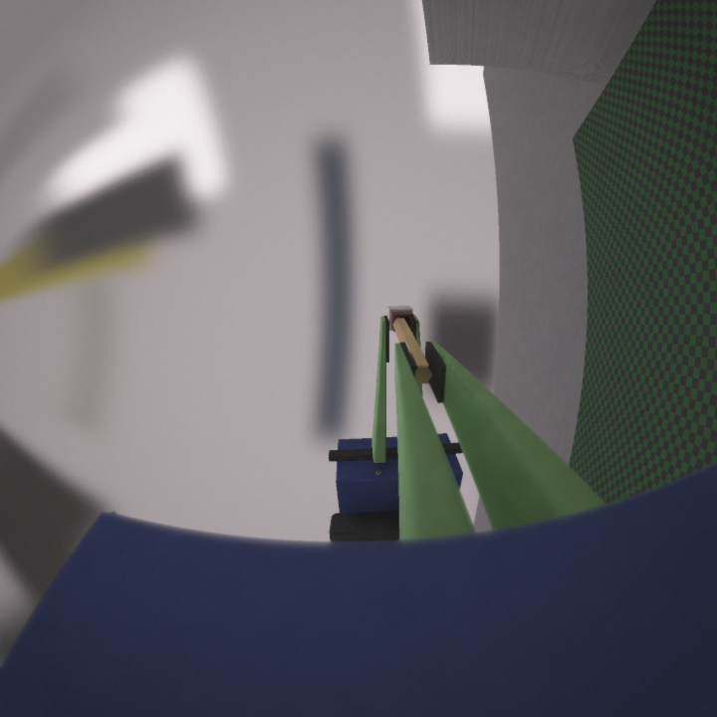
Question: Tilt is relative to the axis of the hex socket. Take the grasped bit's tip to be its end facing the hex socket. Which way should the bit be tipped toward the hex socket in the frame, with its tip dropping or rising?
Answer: dropping

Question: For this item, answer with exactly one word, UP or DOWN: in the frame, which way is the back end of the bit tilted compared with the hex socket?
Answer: DOWN

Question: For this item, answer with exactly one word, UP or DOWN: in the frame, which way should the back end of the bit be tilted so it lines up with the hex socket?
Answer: UP

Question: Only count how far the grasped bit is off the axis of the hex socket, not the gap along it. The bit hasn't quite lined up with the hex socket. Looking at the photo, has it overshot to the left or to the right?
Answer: It has overshot to the left.
